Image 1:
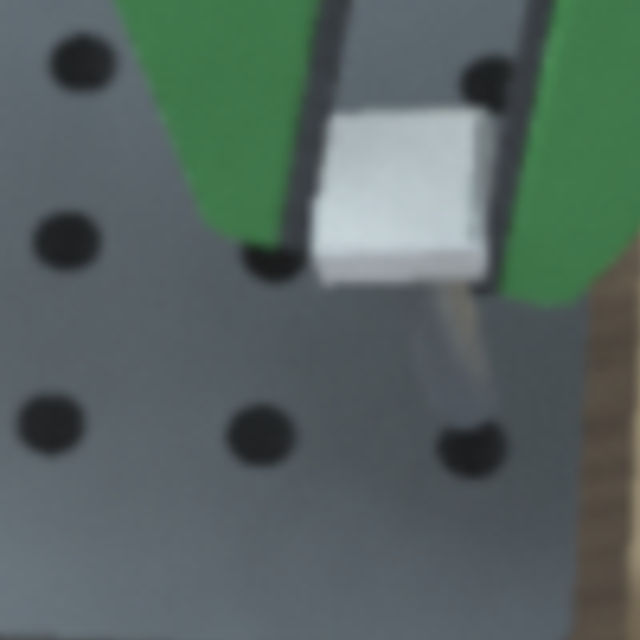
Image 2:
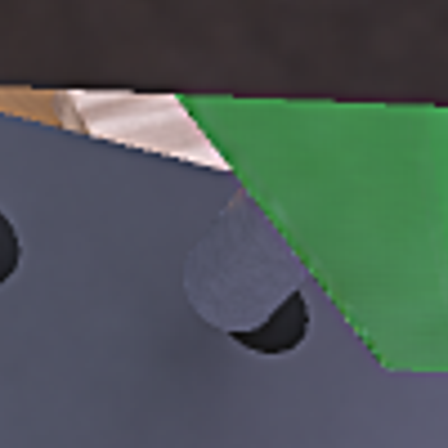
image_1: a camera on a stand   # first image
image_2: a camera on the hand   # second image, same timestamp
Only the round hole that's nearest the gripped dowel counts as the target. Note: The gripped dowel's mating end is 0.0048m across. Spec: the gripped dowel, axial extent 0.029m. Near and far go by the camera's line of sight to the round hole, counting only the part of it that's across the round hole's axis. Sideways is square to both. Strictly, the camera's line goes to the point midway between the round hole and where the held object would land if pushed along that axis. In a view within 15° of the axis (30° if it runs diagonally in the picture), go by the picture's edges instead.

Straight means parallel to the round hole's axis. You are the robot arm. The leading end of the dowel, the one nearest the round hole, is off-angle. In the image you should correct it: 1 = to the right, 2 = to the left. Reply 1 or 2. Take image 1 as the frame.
2
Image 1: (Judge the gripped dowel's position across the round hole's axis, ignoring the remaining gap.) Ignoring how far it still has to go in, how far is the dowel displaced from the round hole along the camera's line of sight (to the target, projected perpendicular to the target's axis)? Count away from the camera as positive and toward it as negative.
+2 mm
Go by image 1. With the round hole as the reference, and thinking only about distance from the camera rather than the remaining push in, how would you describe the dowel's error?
Further from the camera than the target
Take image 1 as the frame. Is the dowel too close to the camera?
No.
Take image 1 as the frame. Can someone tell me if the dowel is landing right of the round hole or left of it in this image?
It's landing left of it.
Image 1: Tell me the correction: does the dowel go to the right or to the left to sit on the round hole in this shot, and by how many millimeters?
To the right, 1 millimeter
